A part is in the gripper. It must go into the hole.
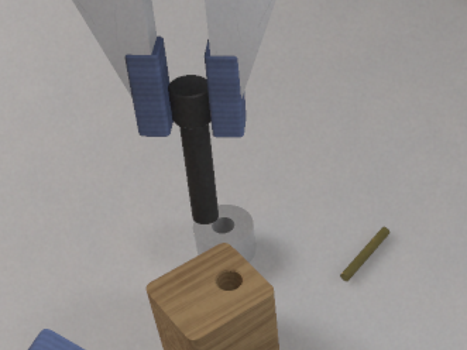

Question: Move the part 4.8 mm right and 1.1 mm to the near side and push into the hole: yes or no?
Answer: No. Swing the part's top 2° left and 3° to the near side, pivoting on its lower end. Then make that move, and guide it straight in.
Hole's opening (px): (229,279)
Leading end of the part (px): (205,216)
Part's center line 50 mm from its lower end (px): (189,90)
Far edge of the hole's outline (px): (227,270)
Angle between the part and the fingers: 0°
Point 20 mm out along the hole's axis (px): (223,243)
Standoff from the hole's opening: 34.0 mm
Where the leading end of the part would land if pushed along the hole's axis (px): (216,279)
